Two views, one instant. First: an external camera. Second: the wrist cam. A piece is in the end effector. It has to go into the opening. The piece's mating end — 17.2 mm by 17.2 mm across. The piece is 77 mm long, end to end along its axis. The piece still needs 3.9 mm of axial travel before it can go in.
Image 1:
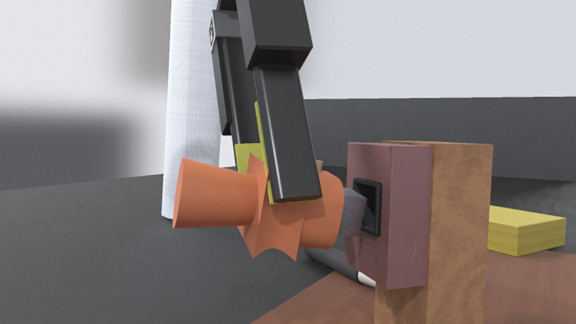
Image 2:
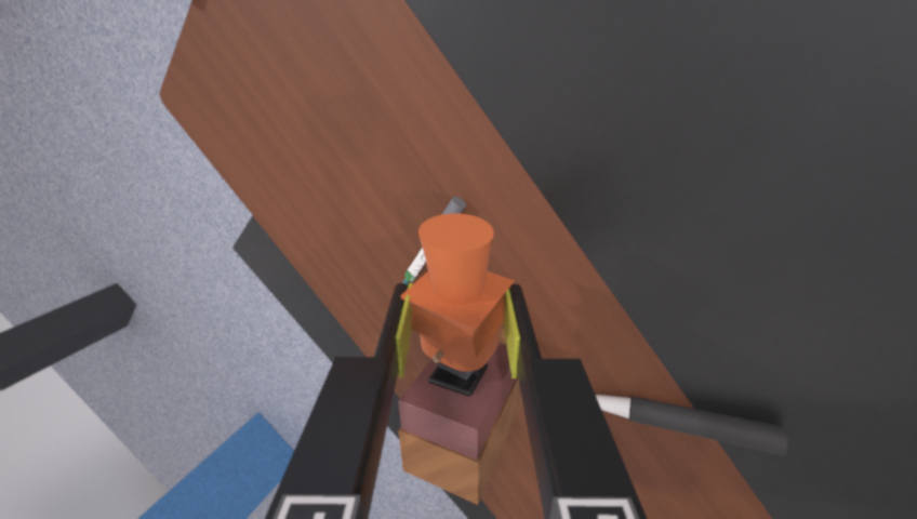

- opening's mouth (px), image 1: (363, 205)
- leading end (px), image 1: (355, 211)
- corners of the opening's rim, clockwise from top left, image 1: (354, 181), (375, 186), (374, 232), (352, 223)
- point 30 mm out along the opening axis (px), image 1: (300, 208)
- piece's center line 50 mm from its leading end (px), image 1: (244, 199)
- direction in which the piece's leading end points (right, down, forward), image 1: [0.94, 0.13, 0.30]
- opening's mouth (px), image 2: (458, 370)
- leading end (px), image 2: (460, 361)
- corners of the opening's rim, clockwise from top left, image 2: (449, 353), (484, 364), (468, 390), (432, 377)
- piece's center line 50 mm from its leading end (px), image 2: (457, 284)
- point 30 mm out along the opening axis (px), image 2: (457, 322)
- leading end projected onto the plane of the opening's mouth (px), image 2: (460, 367)
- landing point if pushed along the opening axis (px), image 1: (363, 211)

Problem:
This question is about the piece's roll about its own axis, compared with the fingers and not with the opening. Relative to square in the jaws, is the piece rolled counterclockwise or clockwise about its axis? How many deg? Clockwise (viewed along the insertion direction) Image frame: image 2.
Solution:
clockwise, 31°

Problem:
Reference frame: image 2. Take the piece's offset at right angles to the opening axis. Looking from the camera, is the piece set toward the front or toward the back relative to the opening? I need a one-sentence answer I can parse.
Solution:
It is set toward the back.

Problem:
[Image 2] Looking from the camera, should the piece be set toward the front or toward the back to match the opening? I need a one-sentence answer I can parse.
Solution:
It should be set toward the front.

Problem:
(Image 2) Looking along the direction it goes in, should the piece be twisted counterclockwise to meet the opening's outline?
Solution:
Yes.

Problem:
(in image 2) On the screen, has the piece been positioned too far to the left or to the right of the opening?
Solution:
It has been positioned too far to the right.

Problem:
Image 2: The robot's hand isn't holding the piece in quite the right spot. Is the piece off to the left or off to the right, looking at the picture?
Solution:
It's off to the right.

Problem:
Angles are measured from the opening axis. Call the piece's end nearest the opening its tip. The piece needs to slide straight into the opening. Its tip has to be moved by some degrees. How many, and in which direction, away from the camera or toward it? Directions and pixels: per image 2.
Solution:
8 degrees, toward the camera.

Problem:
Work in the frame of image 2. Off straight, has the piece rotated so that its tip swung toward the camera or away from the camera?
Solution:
Away from the camera
